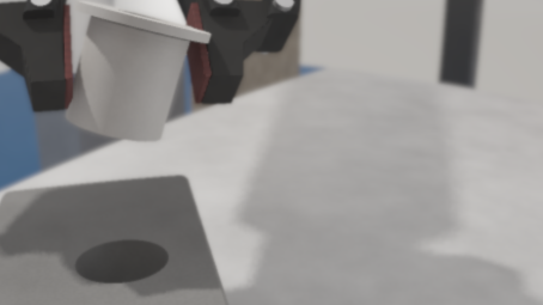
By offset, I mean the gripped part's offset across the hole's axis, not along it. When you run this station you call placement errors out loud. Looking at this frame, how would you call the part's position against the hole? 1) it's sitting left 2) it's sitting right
2

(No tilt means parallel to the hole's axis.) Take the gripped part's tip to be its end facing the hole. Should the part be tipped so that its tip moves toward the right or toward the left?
Its tip should move toward the right.

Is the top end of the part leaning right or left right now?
Right

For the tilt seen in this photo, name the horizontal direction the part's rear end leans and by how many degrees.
Right, 18°
